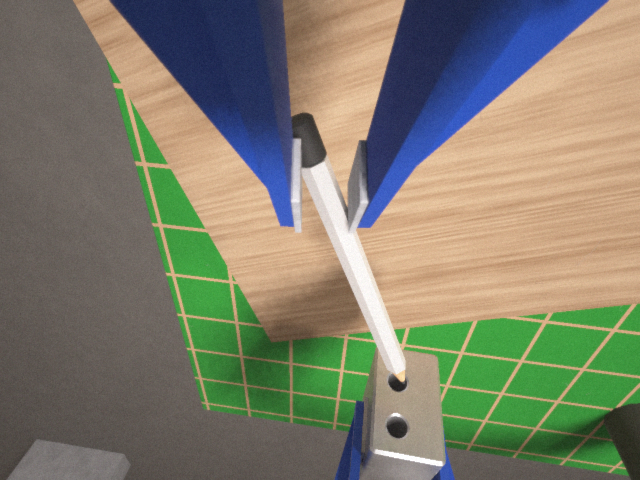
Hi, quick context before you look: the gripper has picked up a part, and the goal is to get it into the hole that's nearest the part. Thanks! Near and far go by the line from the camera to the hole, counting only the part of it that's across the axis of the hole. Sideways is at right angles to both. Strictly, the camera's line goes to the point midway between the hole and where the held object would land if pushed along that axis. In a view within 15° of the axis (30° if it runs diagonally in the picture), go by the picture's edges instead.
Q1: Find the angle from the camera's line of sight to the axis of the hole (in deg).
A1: 28
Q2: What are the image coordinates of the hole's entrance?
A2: (397, 381)
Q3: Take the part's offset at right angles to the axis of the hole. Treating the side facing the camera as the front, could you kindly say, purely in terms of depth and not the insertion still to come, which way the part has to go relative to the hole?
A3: Toward the back
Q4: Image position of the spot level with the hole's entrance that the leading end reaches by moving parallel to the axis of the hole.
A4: (399, 394)
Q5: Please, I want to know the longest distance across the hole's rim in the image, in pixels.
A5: 21
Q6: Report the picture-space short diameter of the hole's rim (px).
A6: 17
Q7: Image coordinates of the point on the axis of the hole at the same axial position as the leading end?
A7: (402, 369)
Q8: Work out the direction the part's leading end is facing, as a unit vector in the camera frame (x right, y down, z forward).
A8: [0.35, 0.76, 0.55]
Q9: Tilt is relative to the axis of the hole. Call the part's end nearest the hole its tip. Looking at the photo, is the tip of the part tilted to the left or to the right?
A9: To the right.
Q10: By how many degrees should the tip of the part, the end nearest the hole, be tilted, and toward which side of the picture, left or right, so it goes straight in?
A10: 23° to the left
